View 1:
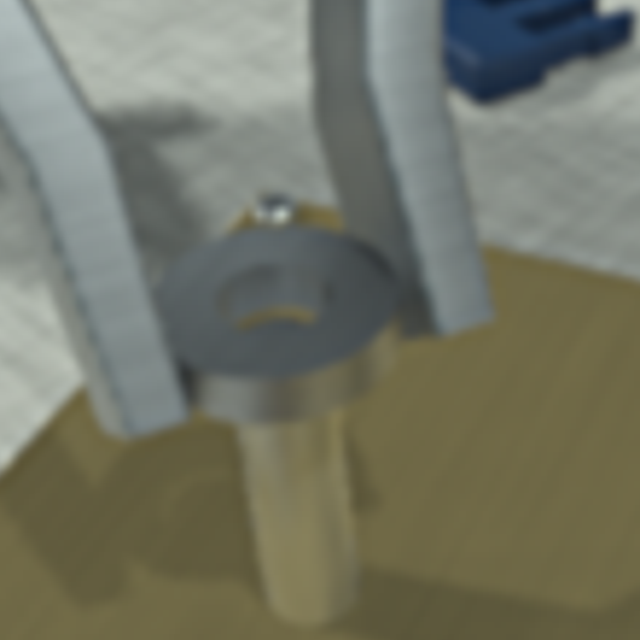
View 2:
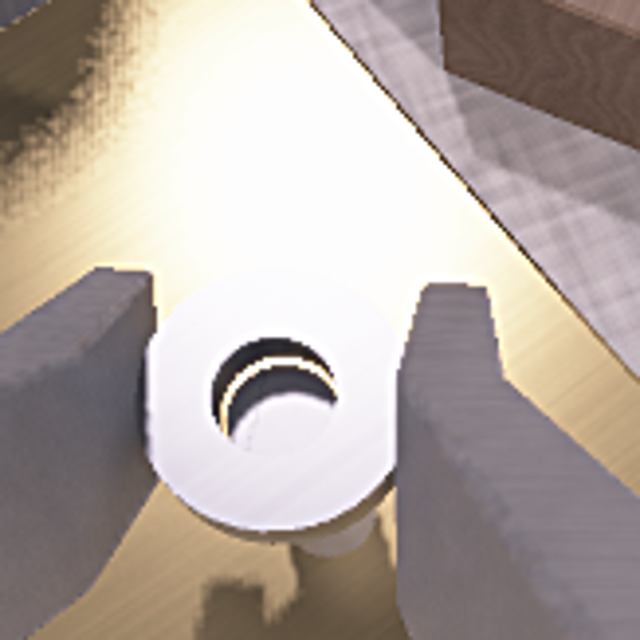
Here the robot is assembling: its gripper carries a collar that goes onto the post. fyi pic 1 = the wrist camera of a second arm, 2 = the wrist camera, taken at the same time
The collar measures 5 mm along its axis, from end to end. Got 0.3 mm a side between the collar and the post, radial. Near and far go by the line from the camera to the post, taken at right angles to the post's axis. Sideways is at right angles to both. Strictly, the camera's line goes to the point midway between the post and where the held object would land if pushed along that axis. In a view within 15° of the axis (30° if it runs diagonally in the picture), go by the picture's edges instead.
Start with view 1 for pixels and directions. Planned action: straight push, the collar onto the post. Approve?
Yes. It's lined up and straight, so slide it straight on.
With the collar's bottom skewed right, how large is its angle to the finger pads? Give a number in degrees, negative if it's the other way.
0
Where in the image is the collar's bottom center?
(278, 343)
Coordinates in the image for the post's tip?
(279, 350)
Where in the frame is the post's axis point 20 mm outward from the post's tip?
(256, 156)
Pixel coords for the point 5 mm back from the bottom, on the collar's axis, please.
(272, 297)
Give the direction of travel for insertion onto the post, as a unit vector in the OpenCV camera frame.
[-0.04, 0.84, 0.54]
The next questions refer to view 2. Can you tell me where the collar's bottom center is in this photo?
(282, 414)
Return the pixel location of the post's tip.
(284, 418)
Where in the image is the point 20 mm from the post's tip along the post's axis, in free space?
(244, 335)
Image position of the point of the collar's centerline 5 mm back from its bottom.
(273, 395)
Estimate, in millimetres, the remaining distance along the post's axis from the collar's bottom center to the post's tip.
1 mm
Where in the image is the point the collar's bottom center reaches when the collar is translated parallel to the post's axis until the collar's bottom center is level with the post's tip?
(283, 417)
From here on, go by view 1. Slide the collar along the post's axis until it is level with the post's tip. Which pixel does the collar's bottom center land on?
(279, 350)
